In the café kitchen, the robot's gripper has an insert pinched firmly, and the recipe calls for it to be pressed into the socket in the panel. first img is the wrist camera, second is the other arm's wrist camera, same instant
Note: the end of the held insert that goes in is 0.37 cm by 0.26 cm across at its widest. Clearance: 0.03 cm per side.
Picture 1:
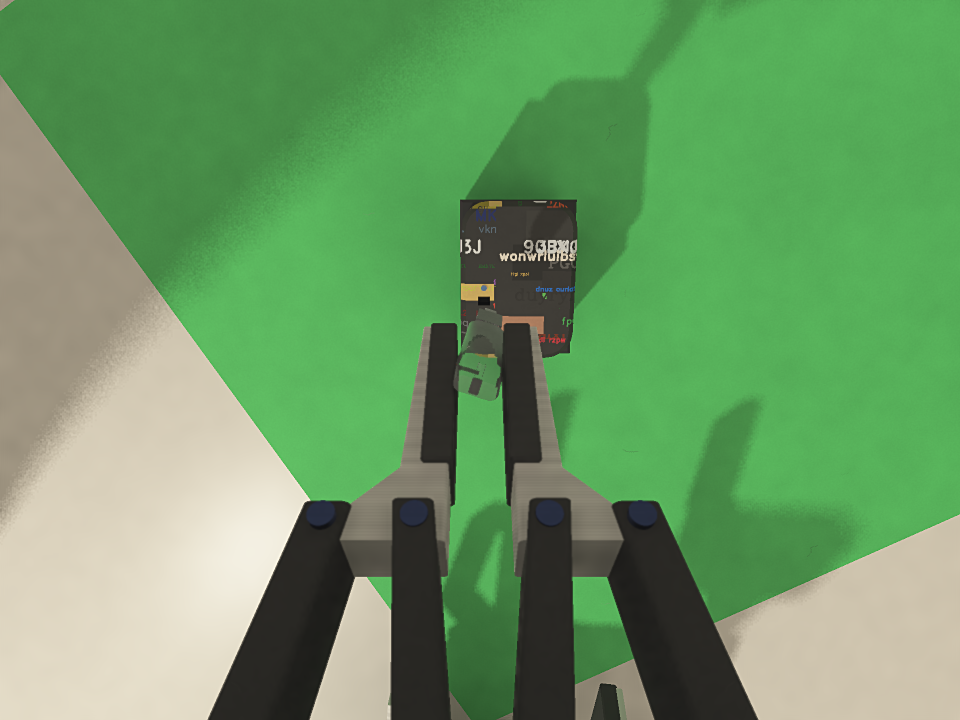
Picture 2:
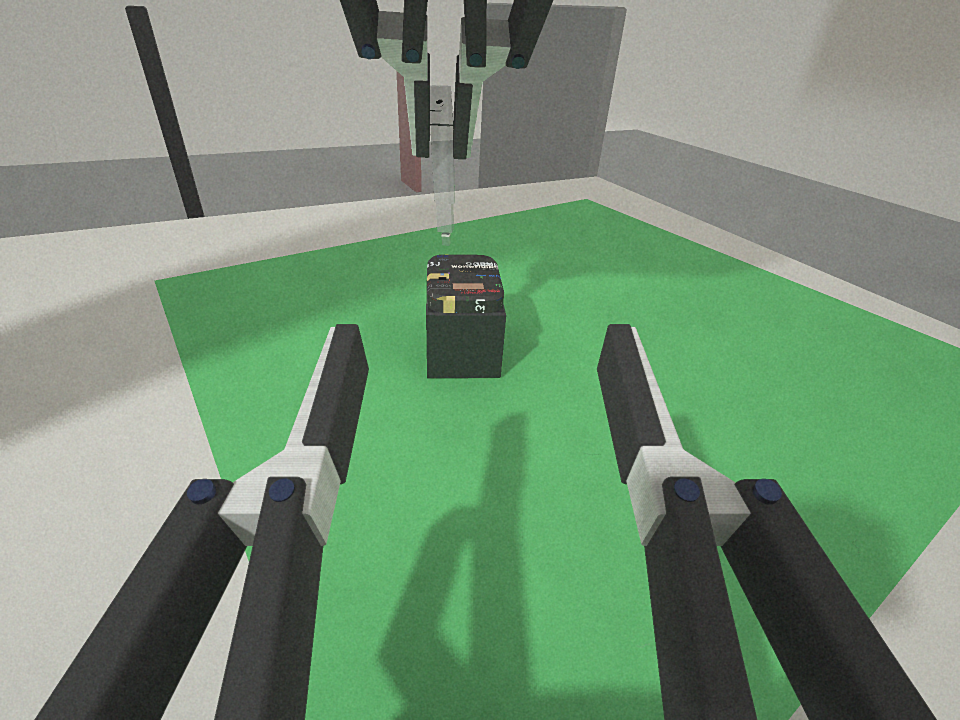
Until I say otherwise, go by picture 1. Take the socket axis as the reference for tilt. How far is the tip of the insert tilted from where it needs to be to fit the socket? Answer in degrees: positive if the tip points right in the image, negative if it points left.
+2.7°
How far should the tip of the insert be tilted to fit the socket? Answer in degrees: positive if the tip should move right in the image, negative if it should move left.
-2.7°
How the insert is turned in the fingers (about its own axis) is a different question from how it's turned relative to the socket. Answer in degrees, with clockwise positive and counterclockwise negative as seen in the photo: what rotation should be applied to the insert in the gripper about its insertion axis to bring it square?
-17.5°
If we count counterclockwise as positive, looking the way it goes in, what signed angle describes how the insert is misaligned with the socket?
-17.5°
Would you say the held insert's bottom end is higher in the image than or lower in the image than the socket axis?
Lower
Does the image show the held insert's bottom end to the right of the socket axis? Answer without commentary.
Yes
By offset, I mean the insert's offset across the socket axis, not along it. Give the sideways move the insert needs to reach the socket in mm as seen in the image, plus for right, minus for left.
-1.9 mm
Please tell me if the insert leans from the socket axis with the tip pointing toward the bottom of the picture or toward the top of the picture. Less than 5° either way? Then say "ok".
ok
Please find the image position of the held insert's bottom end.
x=489, y=313
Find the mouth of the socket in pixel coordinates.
x=483, y=300
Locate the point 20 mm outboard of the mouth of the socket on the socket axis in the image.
x=483, y=311
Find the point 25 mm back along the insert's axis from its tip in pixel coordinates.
x=486, y=332
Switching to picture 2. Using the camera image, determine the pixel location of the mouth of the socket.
x=442, y=278
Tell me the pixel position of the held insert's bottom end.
x=446, y=244
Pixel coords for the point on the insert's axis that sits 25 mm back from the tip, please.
x=444, y=194
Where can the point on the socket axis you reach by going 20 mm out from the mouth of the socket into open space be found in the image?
x=442, y=241
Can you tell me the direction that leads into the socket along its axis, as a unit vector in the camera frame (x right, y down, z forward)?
[-0.05, 0.82, 0.58]
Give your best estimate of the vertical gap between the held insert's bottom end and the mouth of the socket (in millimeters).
18.9 mm
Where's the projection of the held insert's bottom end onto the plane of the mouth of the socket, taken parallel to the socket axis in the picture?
x=446, y=279
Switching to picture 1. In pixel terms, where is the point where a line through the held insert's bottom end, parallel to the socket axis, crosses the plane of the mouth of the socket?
x=489, y=303
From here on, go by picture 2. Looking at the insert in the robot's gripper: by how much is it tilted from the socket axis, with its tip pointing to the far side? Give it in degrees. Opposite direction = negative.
1.4
